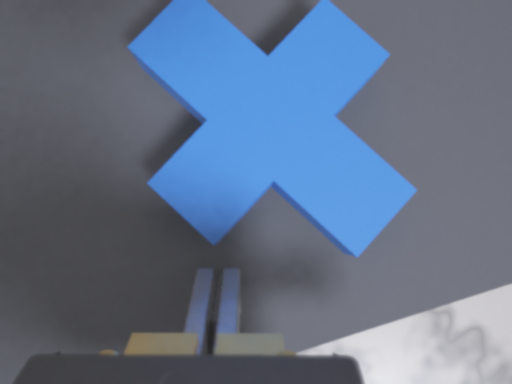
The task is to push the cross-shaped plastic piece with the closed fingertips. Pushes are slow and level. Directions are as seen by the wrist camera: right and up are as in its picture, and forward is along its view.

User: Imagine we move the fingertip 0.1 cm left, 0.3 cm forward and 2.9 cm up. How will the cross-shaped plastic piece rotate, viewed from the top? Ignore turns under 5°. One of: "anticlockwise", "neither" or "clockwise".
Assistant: clockwise

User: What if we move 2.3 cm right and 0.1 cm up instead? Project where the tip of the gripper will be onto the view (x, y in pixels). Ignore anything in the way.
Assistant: [290, 288]

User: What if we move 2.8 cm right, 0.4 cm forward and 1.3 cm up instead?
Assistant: [306, 247]

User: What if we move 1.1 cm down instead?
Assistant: [219, 325]
